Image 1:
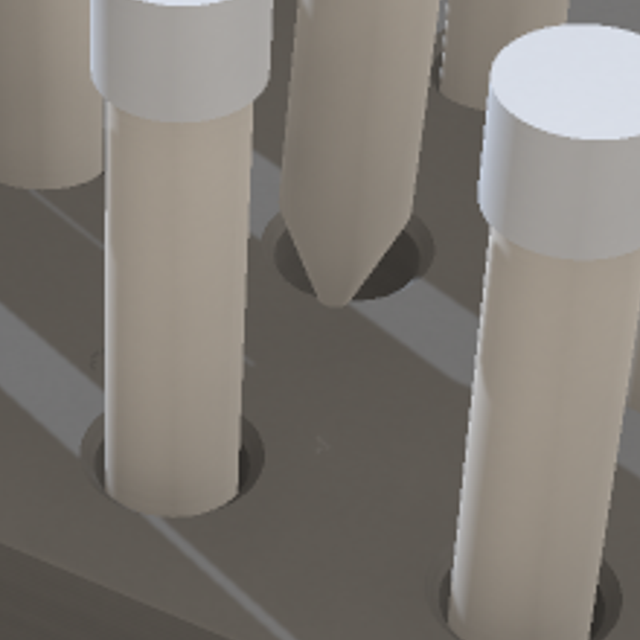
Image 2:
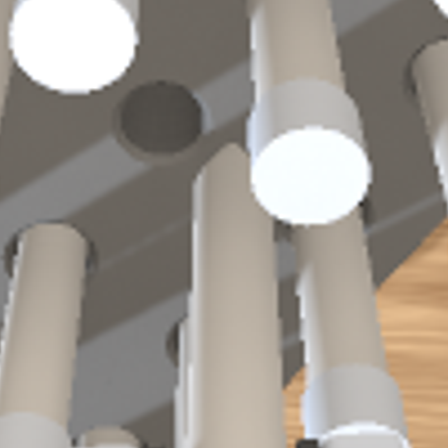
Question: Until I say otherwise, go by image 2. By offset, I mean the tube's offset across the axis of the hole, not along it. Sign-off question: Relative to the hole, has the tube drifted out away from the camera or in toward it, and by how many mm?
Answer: Out away from the camera, 2.7 mm
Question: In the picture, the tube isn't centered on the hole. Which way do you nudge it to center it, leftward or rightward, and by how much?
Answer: Leftward, 10.4 mm
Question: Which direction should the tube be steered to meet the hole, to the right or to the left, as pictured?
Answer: It should be steered to the left.
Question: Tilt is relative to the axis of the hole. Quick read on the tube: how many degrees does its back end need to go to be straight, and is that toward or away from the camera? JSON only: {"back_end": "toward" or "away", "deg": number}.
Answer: {"back_end": "away", "deg": 2.4}
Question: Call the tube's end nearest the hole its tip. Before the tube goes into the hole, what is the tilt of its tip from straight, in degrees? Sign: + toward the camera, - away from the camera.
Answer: -2.4°
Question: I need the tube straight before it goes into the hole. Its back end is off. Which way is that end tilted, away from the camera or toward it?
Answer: Toward the camera.
